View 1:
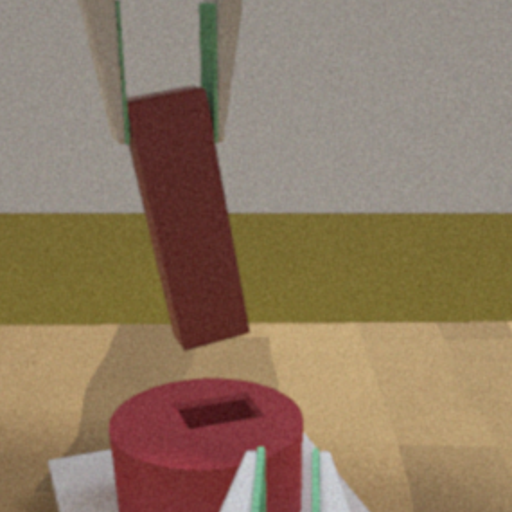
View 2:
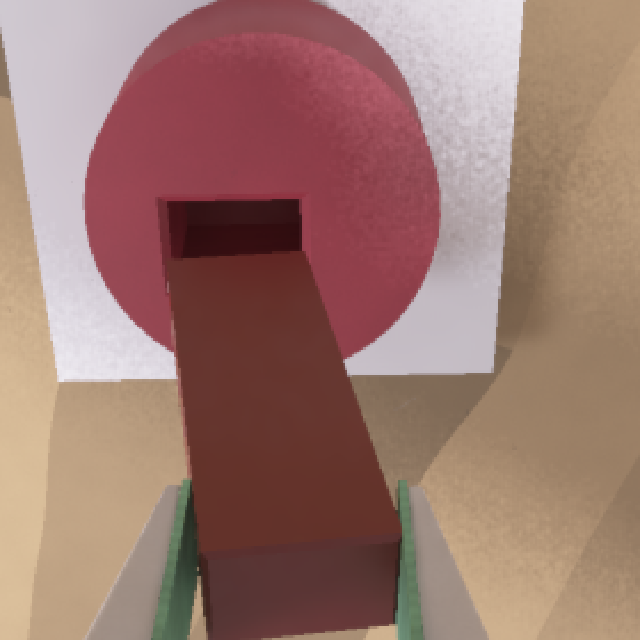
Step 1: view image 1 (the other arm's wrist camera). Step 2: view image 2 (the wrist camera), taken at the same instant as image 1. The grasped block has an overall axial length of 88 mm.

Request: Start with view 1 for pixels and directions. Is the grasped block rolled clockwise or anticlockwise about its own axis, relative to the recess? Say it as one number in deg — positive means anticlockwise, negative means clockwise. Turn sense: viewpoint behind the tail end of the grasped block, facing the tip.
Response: -1

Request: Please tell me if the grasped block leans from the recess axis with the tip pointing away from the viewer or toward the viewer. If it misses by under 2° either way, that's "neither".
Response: neither

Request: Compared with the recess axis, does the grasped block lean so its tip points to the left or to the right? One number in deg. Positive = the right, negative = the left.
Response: +9

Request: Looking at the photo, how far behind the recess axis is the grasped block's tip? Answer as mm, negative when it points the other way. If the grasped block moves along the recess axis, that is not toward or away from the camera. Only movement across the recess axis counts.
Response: -4.6

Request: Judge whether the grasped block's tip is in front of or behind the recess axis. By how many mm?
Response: in front, 4.6 mm

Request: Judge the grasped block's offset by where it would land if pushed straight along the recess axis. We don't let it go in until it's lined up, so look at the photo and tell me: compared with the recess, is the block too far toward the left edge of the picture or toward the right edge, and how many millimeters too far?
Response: Toward the left edge, 0.9 mm

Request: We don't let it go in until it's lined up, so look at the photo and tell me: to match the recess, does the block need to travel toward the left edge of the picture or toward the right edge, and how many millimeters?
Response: Toward the right edge, 0.9 mm
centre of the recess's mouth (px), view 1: (217, 410)
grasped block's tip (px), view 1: (212, 336)
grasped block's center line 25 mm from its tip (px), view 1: (199, 274)
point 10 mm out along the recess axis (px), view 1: (216, 388)
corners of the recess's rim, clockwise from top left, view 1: (176, 405), (243, 394), (259, 414), (189, 426)
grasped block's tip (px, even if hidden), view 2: (237, 293)
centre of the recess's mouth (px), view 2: (235, 246)
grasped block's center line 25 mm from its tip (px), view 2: (251, 357)
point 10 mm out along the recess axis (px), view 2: (233, 263)
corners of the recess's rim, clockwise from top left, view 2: (165, 204), (300, 201), (302, 285), (173, 288)
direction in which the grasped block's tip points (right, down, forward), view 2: [-0.15, -0.60, 0.79]
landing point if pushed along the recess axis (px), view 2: (244, 228)
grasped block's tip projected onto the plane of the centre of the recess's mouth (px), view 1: (215, 415)

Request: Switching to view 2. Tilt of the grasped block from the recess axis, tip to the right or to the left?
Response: left

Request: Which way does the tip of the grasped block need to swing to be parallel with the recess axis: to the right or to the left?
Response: right

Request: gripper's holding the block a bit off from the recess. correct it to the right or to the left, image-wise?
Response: to the left

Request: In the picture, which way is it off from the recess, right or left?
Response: right
